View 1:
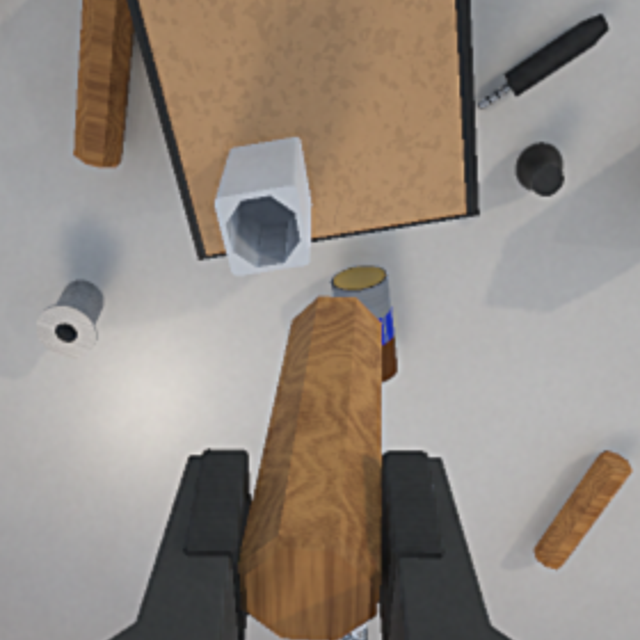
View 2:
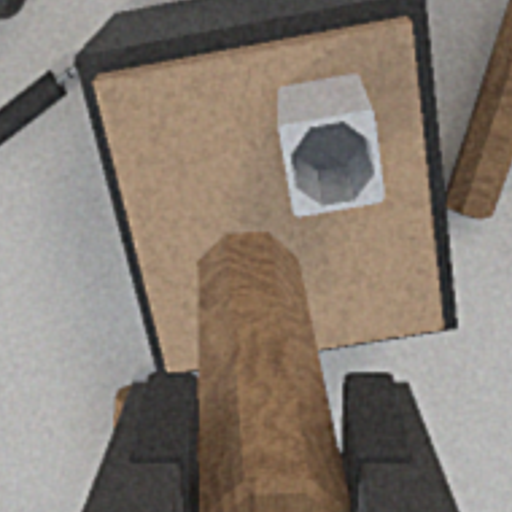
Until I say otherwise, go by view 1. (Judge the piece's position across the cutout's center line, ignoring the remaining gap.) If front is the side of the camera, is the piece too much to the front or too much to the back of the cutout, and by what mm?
Too much to the front, 5 mm.
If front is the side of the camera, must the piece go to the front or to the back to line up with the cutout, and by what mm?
To the back, 5 mm.
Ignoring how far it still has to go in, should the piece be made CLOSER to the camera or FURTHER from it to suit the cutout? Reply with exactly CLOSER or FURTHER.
FURTHER
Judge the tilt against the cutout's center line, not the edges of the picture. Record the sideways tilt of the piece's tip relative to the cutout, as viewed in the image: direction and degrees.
Right, 4°
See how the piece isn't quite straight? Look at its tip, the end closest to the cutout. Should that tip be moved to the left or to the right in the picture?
Left
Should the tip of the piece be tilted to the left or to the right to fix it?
The tip should be tilted to the left.
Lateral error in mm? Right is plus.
19 mm
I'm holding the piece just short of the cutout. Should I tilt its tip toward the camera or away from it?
Toward the camera.
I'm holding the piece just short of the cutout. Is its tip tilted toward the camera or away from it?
Away from the camera.
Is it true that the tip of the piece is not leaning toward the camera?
Yes
